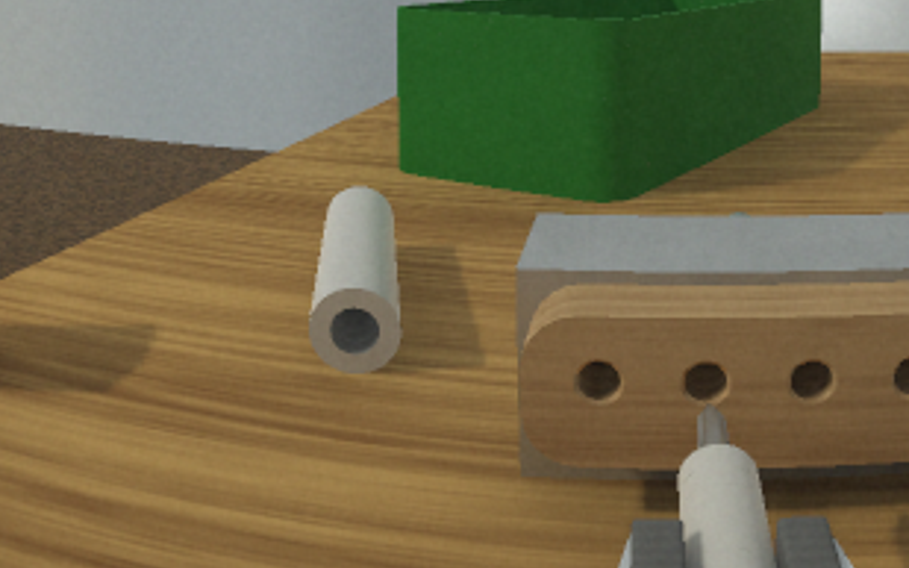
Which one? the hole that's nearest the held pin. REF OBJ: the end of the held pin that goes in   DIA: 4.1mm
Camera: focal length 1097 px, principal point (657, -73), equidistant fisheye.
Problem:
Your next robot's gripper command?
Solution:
It's lined up and straight, so guide it straight in.
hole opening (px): (706, 383)
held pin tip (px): (709, 404)
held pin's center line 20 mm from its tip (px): (716, 466)
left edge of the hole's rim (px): (684, 386)
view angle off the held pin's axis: 25°
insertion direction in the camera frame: [-0.01, 0.00, 1.00]
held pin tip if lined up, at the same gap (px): (709, 409)
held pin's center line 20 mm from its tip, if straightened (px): (717, 466)
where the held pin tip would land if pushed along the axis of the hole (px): (706, 379)
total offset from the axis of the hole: 0.7 mm
